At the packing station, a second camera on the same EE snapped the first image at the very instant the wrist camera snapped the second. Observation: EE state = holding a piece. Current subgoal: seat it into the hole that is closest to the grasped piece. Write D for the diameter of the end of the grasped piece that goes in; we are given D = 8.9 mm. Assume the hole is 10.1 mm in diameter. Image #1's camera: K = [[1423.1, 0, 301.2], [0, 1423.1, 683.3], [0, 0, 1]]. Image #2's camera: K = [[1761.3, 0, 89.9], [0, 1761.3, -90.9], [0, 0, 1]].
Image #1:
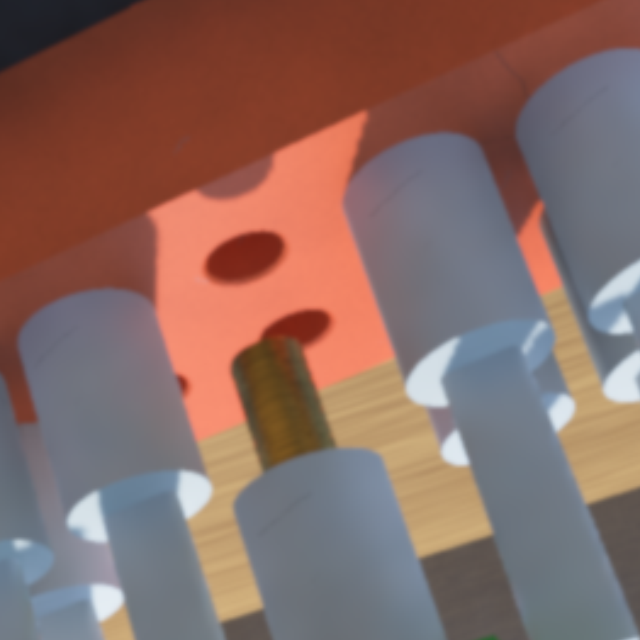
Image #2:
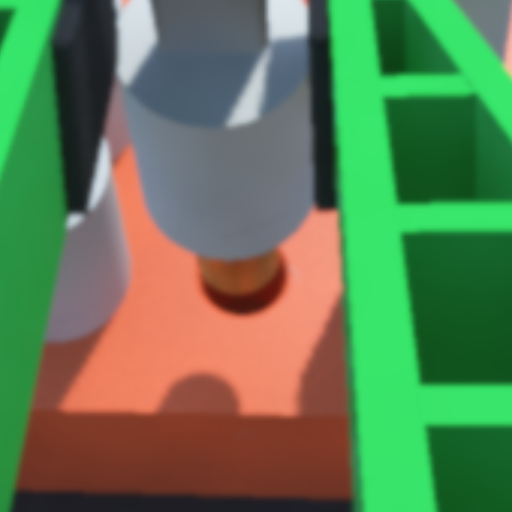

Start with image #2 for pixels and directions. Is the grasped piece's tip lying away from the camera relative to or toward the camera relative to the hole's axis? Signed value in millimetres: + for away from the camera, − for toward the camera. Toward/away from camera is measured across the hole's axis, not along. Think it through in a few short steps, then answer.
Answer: Image #2: tip at (238, 257), hole at (242, 274)
Image #1: tip at (265, 357), hole at (246, 259)
Let g be the gap along the axis, d the offset away from image #2's camera, and s the offset to the right in image #2
s ≈ -0.2 mm
In image #2 it looks 1.8 mm out along the axis: 0.45 g + 0.9 d = 1.8
In image #1 it looks 10.9 mm out along the axis: 0.85 g + 0.5 d + 0.14 s = 10.9
Solving: g = 16.5 mm, d = -6.3 mm
=> -6.3
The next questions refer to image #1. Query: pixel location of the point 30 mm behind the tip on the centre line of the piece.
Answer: (343, 592)
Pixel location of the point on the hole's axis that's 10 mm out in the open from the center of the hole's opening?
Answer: (269, 329)
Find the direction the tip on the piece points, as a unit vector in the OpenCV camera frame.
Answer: [-0.29, -0.92, 0.26]
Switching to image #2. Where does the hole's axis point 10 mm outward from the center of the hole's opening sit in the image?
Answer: (237, 233)
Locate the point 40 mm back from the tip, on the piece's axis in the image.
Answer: (214, 51)
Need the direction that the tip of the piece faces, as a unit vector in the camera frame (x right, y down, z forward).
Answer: [0.12, 0.61, 0.78]
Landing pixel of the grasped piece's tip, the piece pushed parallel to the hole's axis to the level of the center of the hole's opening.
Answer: (245, 323)
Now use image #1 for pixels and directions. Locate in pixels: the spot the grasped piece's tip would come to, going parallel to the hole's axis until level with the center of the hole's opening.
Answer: (225, 236)
